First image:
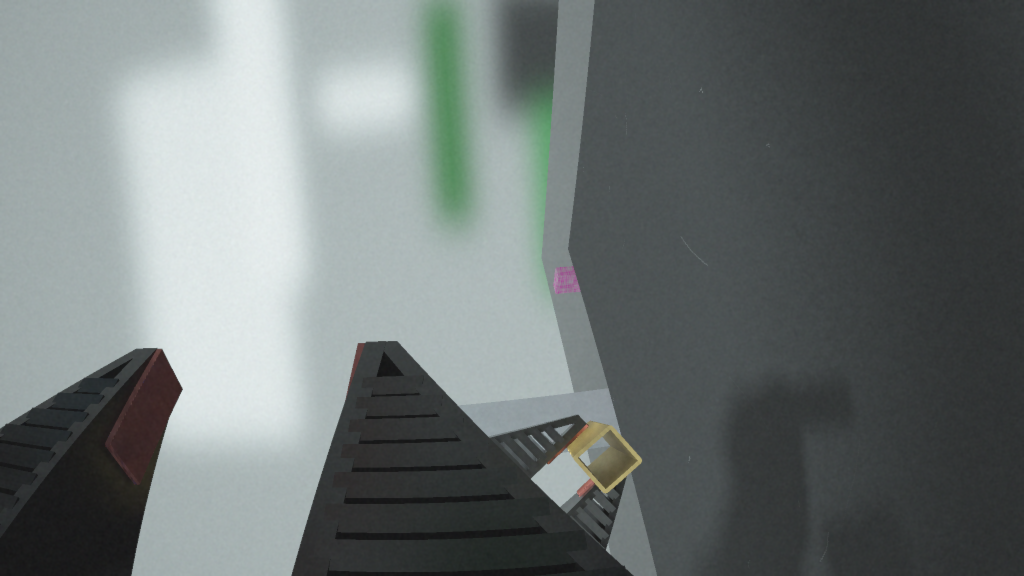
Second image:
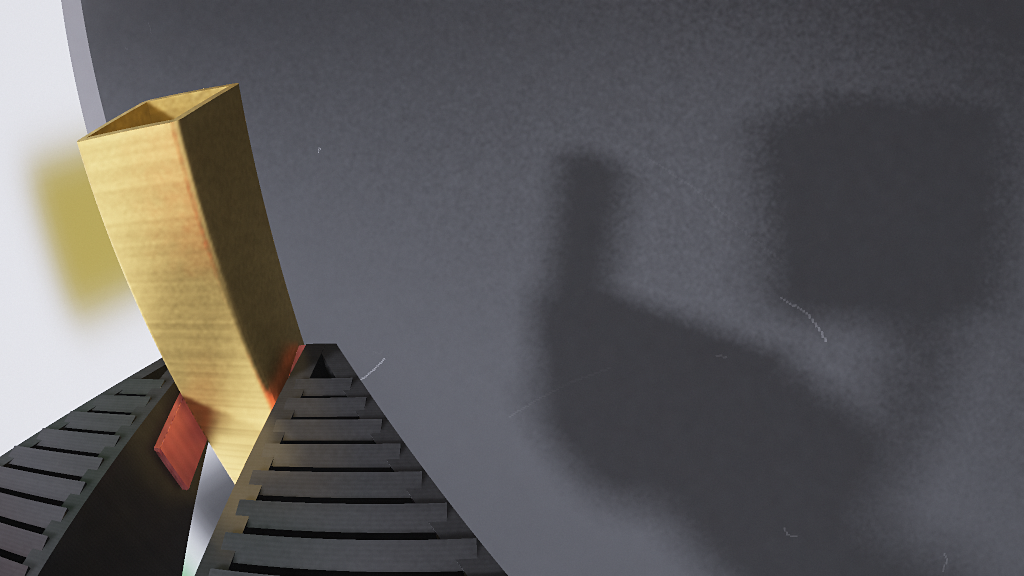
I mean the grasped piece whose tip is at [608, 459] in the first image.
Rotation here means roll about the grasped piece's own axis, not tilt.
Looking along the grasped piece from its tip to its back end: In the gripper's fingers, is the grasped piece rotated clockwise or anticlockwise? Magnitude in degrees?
clockwise, 3°
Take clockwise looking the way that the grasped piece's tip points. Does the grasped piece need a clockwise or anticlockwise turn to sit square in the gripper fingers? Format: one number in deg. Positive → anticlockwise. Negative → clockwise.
-3
